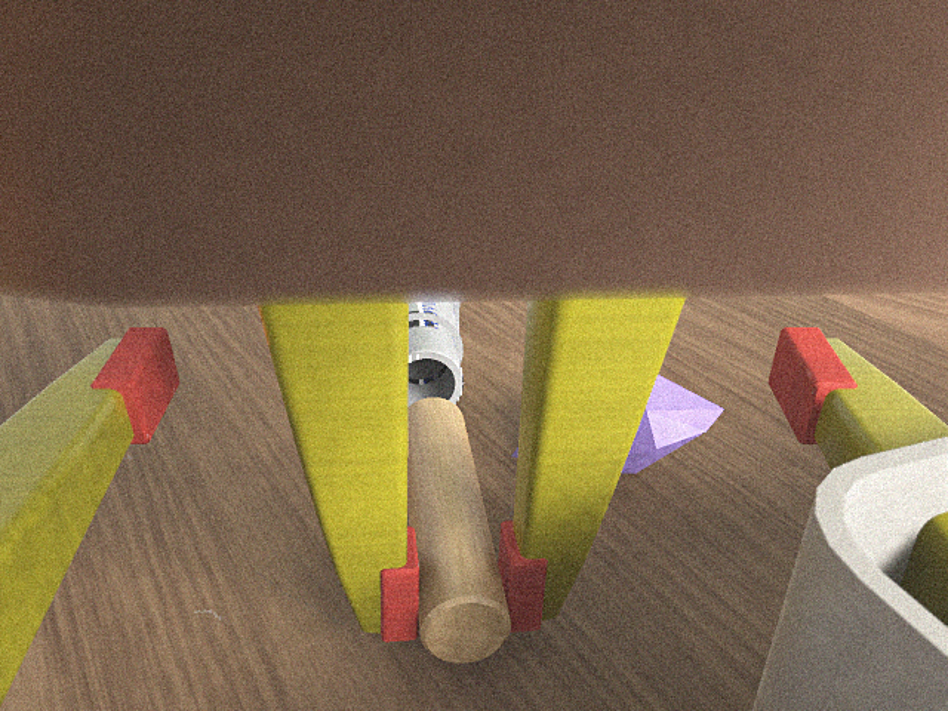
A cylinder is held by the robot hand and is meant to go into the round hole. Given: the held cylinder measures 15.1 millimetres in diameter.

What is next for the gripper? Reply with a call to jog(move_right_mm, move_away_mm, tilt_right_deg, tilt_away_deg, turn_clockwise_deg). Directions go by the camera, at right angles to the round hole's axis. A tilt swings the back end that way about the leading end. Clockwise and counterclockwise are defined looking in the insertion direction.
jog(0.0, 0.0, 0, 0, 0)
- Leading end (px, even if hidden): [431, 423]
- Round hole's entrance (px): [425, 385]
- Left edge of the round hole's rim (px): [395, 390]
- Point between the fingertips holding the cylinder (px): [458, 613]
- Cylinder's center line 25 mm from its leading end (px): [442, 489]
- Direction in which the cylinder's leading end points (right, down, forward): [-0.14, -0.46, 0.88]
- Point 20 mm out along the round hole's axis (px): [432, 428]
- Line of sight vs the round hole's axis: 30°
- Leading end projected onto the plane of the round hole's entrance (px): [425, 385]
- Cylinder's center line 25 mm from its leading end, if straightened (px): [442, 489]
